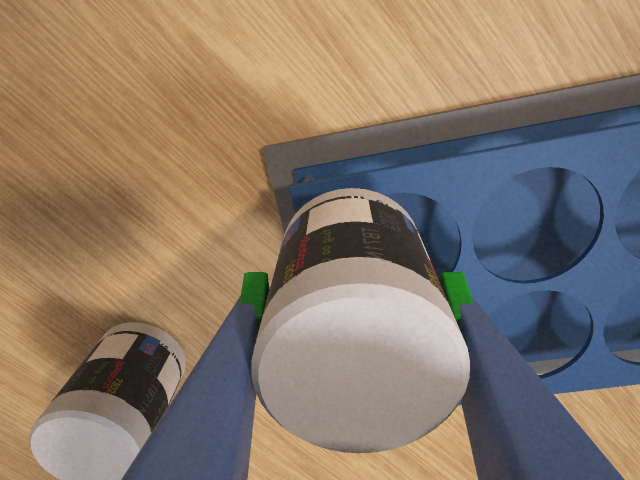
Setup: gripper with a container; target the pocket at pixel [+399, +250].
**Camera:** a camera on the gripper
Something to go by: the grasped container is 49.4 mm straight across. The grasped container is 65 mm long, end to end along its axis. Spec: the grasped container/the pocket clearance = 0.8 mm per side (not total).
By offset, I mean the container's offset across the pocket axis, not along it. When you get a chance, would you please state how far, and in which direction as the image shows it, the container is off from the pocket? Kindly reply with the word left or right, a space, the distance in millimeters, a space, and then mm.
left 18.4 mm
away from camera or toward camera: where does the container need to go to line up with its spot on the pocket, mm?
away from camera, 14.7 mm
